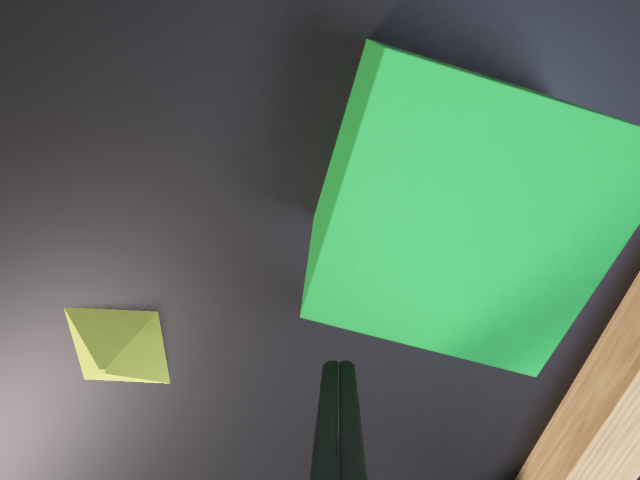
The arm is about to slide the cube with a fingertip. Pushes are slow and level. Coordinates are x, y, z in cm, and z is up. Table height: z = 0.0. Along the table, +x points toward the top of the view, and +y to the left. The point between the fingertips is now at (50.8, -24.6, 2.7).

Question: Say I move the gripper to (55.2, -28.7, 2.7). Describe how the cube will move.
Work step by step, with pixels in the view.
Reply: The push goes from (338, 365) to (480, 253).
In the view, it goes mostly right.
The center of mass is at (443, 191).
The push's line passes below the center of mass.
Pushing right, below the center of mass, turns it counterclockwise.
Answer: It slides, and turns counterclockwise by about 25° (seen from above).

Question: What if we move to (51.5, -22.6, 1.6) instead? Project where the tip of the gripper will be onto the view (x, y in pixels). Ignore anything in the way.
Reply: (280, 328)

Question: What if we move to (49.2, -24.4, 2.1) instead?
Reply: (331, 388)

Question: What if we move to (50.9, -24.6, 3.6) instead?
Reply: (336, 383)
